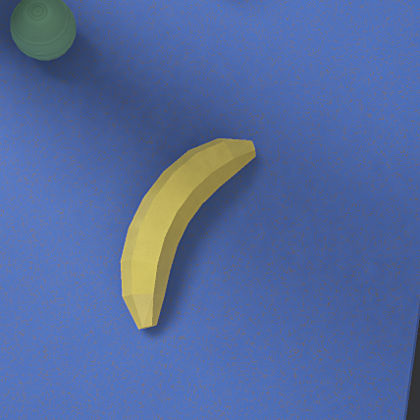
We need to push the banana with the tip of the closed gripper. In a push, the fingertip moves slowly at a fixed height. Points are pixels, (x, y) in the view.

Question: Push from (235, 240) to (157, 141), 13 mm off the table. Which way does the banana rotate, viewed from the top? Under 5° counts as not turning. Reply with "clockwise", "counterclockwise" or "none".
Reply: counterclockwise

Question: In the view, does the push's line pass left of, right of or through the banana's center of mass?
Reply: Right of it

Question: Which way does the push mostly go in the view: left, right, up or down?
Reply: up
